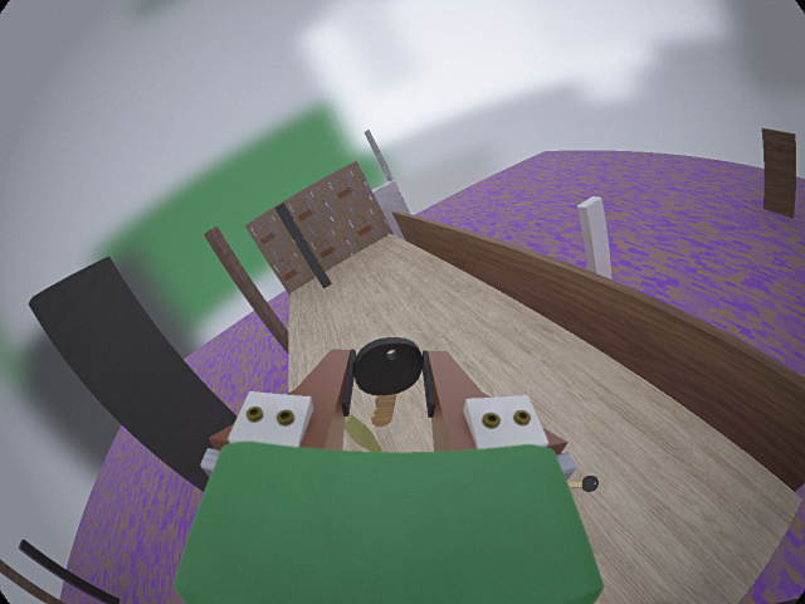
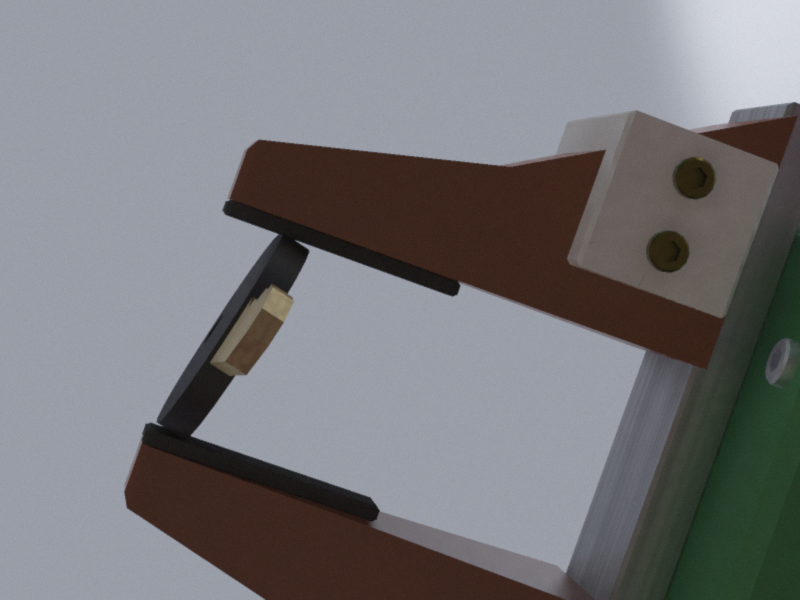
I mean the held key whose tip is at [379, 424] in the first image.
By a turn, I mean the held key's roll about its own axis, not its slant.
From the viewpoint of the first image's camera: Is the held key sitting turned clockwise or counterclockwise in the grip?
Counterclockwise
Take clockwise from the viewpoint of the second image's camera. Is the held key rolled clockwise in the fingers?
Yes
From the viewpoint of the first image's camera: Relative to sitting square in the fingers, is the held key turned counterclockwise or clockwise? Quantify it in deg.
14 deg counterclockwise
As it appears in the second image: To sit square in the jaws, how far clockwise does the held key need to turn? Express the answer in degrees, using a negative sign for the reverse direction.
-14
